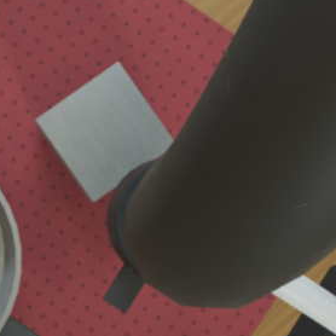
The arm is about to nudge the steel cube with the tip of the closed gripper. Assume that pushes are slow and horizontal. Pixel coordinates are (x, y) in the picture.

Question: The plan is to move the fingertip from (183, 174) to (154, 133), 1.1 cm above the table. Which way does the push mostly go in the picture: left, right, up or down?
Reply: up

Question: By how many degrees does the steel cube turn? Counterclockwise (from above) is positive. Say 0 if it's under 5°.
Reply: 21
